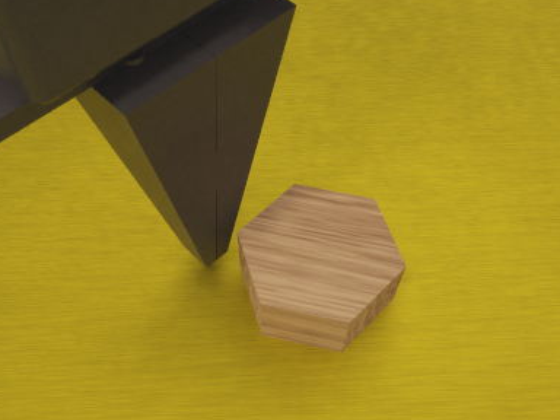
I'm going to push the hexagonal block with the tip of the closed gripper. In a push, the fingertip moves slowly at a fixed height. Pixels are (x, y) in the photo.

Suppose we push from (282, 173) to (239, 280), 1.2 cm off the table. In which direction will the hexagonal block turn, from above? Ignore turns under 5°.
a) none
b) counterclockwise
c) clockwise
b
